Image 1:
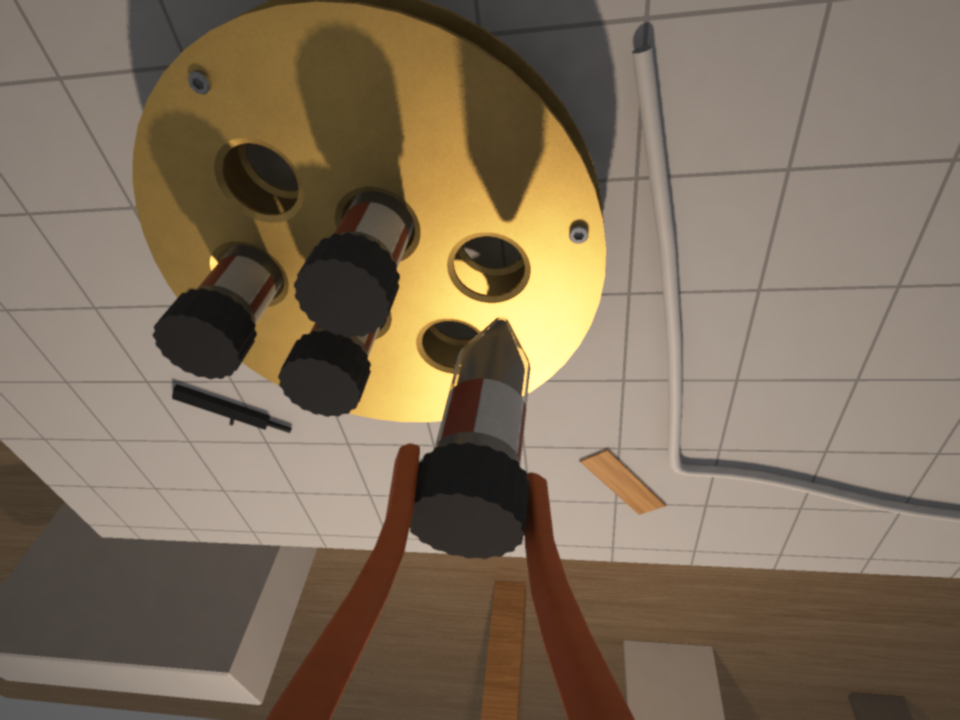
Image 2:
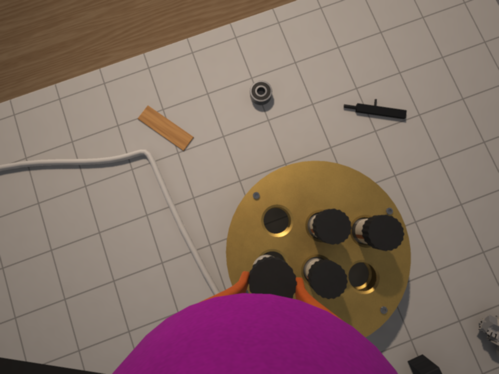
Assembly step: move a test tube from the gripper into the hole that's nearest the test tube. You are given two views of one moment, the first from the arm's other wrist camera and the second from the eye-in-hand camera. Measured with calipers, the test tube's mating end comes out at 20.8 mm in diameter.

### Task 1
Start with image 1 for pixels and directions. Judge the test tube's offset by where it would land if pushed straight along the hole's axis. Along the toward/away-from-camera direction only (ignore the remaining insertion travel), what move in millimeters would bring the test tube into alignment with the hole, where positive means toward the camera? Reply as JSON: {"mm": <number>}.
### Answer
{"mm": 3.4}
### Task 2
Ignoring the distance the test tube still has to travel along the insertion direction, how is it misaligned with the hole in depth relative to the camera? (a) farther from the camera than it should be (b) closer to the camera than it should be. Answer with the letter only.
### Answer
a
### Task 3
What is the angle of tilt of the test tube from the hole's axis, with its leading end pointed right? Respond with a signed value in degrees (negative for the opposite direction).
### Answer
1
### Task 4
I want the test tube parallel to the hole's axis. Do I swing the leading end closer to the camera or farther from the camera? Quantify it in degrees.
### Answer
farther, 1°
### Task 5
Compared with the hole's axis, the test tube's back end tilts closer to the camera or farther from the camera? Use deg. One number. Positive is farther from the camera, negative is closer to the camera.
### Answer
1
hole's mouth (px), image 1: (488, 269)
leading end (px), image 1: (501, 323)
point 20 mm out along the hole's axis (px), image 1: (481, 306)
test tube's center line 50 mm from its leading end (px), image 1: (477, 457)
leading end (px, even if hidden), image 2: (265, 266)
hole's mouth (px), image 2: (272, 265)
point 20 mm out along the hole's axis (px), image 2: (274, 269)
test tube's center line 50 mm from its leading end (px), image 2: (270, 277)
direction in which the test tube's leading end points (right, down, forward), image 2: [-0.01, 0.15, 0.99]
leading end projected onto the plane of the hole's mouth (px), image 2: (264, 262)
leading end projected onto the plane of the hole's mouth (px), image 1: (507, 281)
